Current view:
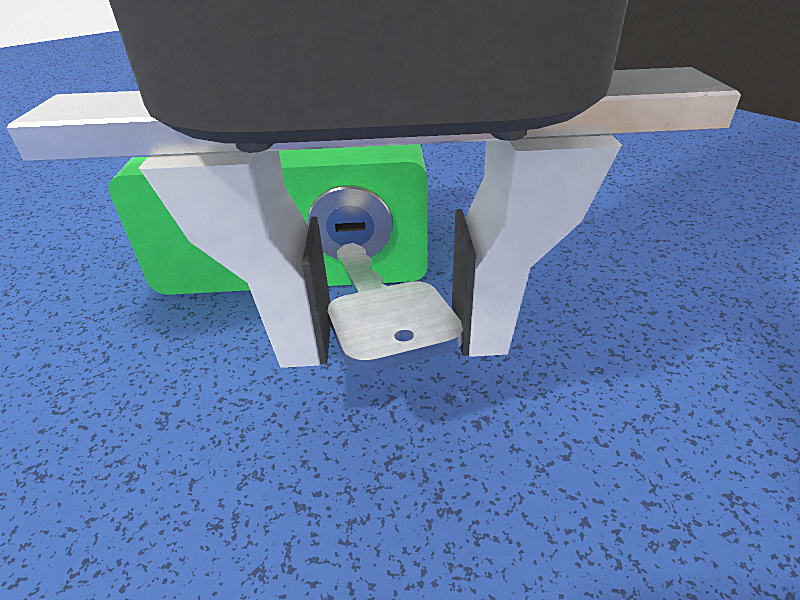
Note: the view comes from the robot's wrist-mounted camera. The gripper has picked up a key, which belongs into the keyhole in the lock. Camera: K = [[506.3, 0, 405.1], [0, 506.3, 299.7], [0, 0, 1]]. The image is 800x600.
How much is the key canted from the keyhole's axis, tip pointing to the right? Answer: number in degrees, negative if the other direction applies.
-15
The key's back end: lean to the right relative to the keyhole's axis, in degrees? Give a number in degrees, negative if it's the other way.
+15
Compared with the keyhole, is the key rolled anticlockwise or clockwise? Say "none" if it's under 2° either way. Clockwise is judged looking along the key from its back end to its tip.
none
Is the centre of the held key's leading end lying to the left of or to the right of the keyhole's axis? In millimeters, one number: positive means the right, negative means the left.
0.0
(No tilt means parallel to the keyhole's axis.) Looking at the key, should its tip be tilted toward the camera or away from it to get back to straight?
toward
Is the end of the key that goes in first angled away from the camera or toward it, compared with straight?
away
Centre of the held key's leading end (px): (349, 246)
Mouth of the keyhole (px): (350, 226)
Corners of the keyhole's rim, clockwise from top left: (334, 223), (365, 222), (365, 230), (335, 231)
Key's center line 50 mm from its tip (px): (408, 348)
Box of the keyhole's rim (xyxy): [334, 222, 365, 231]
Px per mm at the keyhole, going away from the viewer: 3.0
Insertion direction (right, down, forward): [-0.06, -0.62, 0.78]
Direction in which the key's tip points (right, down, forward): [-0.32, -0.48, 0.81]
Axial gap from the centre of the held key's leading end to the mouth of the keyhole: 10.7 mm
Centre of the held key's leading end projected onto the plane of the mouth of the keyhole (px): (350, 227)
